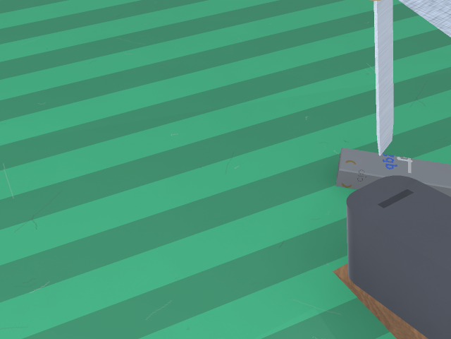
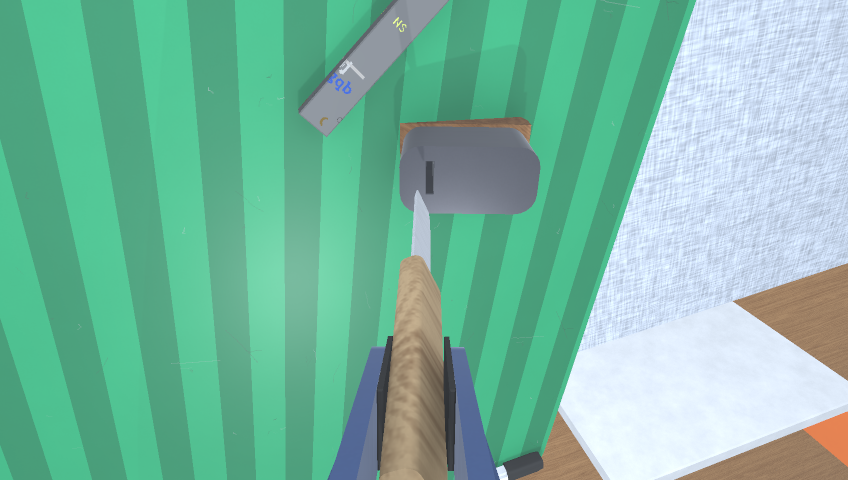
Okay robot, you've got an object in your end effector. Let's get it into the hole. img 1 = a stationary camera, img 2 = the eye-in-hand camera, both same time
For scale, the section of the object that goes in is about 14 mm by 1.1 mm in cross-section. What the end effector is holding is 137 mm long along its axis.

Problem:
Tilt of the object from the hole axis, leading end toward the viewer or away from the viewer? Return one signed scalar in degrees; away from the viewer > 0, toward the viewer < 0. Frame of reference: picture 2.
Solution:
-1.8
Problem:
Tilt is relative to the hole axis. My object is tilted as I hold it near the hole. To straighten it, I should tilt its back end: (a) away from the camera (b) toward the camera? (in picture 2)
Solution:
b
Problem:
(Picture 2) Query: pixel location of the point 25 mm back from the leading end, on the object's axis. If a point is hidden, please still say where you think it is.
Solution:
(422, 228)
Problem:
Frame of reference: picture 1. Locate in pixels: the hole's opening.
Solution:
(395, 197)
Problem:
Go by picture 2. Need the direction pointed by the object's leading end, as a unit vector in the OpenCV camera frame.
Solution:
[0.00, -0.49, 0.87]
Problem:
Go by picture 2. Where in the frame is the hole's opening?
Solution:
(429, 177)
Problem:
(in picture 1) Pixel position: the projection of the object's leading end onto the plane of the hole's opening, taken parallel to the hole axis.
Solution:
(385, 197)
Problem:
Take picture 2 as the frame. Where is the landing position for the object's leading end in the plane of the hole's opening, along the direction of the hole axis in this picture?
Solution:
(423, 183)
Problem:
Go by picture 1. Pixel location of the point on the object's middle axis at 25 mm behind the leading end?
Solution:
(384, 87)
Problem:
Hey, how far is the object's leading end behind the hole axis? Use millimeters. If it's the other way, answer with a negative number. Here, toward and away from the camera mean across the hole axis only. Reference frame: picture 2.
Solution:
3
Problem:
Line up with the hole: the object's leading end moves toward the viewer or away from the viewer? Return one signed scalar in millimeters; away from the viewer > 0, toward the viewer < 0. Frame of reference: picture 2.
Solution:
-3
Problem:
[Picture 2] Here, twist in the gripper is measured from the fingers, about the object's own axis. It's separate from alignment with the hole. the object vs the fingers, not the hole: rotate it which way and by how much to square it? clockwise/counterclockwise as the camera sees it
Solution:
clockwise, 23.9°
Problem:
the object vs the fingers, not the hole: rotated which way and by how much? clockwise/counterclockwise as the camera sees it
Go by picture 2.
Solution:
counterclockwise, 23.9°
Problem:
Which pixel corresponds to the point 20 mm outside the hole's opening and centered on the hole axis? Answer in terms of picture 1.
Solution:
(396, 153)
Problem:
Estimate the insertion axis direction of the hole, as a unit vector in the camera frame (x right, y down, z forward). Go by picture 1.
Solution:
[0.12, 0.86, 0.50]
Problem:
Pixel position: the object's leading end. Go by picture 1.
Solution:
(385, 148)
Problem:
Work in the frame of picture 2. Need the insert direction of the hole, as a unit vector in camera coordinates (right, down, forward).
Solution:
[0.00, -0.46, 0.89]
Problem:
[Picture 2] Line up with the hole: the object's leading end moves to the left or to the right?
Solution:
right
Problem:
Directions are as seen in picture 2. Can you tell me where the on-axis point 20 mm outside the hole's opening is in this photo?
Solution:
(429, 193)
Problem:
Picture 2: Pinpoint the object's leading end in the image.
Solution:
(422, 201)
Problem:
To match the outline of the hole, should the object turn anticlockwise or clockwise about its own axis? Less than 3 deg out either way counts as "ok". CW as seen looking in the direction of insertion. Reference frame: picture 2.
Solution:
clockwise
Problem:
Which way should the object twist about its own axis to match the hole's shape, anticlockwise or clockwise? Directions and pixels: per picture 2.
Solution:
clockwise
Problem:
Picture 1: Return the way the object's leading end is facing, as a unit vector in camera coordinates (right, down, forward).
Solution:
[0.15, 0.85, 0.51]
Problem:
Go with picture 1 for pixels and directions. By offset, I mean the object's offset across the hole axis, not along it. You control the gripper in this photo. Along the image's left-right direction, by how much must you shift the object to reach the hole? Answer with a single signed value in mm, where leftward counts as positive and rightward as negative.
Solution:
-4 mm
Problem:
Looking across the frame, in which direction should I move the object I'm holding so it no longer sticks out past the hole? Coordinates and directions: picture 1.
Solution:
To the right.
